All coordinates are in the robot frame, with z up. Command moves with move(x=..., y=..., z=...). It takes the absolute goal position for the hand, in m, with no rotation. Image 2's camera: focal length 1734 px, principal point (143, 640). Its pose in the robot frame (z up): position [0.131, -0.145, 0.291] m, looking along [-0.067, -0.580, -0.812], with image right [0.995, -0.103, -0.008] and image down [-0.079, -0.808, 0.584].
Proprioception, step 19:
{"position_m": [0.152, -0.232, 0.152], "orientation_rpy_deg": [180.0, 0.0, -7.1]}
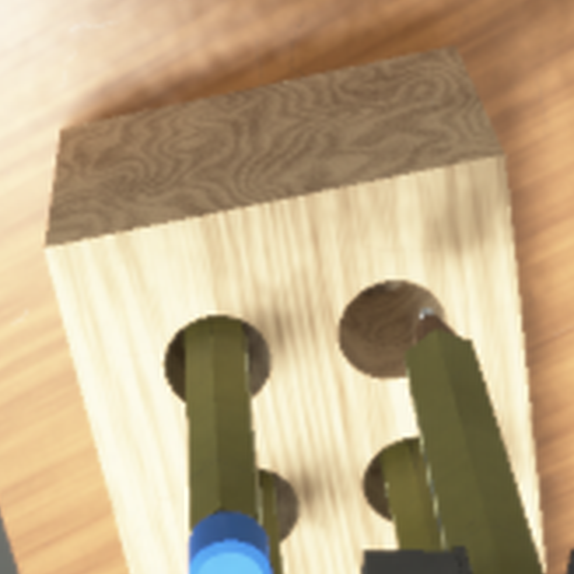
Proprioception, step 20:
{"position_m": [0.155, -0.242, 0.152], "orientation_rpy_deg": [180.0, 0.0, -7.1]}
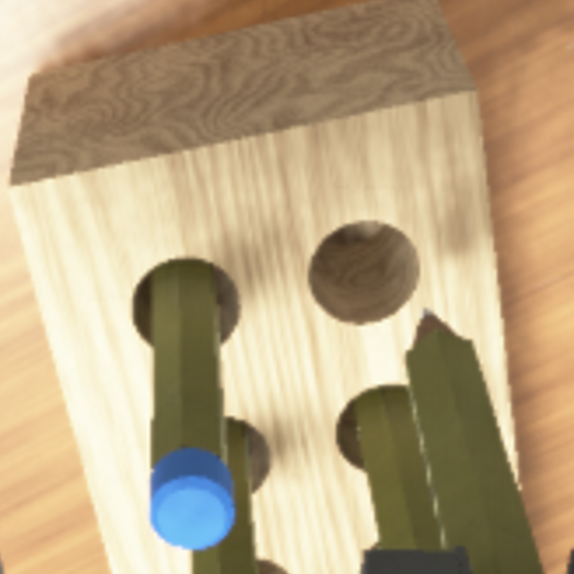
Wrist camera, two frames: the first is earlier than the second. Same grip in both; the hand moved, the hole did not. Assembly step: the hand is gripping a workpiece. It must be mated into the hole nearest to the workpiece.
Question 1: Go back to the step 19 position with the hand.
move(x=0.152, y=-0.232, z=0.152)

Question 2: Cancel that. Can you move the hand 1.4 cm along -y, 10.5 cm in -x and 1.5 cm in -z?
move(x=0.050, y=-0.256, z=0.137)
